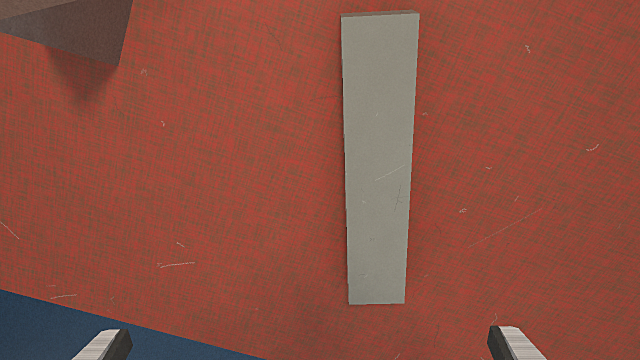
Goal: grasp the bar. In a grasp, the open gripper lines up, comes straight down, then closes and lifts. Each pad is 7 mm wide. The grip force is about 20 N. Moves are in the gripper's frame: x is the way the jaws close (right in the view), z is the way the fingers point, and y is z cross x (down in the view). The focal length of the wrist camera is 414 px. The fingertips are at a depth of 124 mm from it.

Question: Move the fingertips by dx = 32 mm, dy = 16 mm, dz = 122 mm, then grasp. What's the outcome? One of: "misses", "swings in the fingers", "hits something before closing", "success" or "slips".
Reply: misses

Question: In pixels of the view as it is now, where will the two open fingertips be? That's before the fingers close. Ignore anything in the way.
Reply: (283, 191) and (469, 187)

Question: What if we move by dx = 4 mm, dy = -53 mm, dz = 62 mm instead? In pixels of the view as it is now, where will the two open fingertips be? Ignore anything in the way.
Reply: (179, 108) and (464, 99)

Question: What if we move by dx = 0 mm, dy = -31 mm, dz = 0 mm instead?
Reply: (103, 253) and (504, 246)

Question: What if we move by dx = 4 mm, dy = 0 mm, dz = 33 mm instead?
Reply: (180, 266) and (469, 262)

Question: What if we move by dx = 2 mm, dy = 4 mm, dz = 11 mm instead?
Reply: (153, 320) and (480, 317)

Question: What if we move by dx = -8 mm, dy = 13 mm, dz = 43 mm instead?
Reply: (165, 276) and (426, 273)
